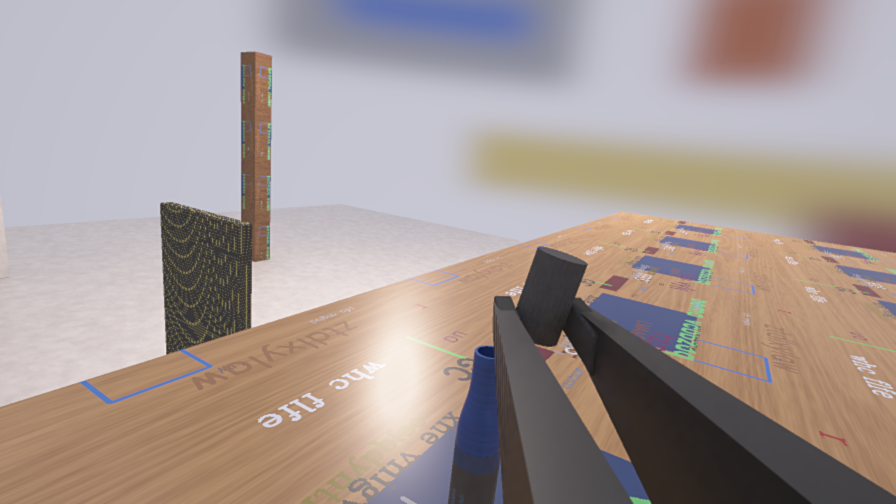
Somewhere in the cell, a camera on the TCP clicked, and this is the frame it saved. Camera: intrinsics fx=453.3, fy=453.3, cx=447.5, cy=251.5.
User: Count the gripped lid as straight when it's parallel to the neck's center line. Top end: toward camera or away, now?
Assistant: away
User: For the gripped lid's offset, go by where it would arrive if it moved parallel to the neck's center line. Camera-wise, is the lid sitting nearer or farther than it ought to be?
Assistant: farther
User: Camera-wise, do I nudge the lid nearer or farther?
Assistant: nearer
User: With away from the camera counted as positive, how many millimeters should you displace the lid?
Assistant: -3 mm
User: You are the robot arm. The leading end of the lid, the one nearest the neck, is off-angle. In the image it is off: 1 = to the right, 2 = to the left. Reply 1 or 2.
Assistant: 2
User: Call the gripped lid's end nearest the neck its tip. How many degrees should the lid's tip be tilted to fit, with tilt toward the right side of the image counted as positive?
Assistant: 11°
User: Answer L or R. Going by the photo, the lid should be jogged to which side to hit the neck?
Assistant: L
